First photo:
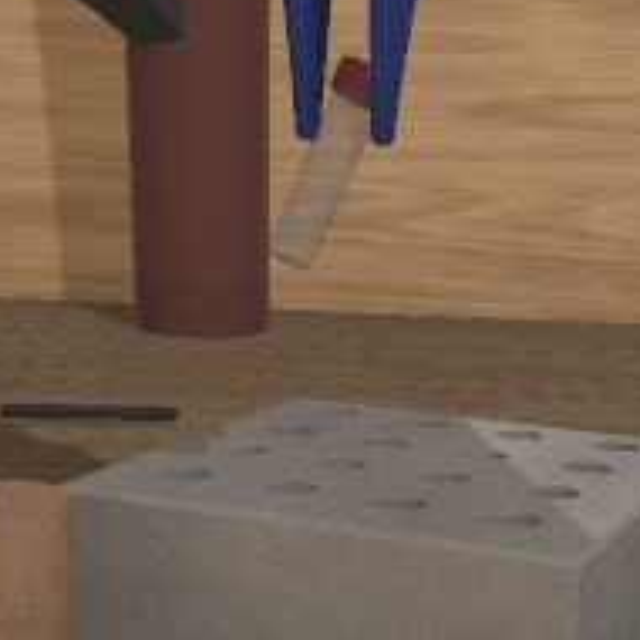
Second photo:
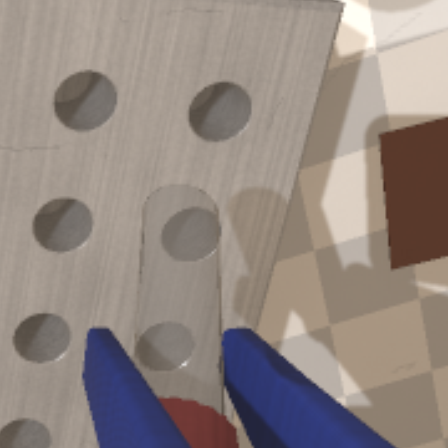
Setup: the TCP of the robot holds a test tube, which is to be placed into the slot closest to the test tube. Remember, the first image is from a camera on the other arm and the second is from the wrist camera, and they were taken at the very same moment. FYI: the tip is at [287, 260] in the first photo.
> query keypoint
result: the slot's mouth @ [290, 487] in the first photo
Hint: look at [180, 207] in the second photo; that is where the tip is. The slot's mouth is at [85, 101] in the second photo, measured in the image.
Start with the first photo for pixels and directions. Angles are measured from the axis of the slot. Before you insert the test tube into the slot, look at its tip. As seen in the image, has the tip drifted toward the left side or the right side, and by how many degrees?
The left side, 24 degrees
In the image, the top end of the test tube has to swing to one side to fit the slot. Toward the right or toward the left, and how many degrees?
Toward the left, 24°
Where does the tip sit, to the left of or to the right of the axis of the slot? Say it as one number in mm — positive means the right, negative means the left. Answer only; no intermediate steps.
-0.5
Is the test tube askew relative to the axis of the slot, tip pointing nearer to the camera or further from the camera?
Nearer
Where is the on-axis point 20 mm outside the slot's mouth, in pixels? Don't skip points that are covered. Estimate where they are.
[290, 382]
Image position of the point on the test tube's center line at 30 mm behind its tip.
[354, 105]
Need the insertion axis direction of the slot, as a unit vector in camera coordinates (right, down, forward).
[-0.04, 0.93, 0.38]
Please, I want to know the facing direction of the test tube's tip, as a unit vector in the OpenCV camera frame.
[-0.41, 0.91, 0.10]
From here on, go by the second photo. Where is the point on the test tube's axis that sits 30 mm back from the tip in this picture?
[176, 420]
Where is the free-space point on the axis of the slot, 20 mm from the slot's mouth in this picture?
[122, 145]
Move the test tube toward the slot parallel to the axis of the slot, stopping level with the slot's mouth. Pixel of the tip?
[88, 99]
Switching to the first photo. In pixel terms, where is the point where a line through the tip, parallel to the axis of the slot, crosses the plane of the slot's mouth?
[287, 487]
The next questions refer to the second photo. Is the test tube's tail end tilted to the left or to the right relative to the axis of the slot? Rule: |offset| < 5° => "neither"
Left
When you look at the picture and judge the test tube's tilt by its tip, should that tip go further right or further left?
The tip should go further left.
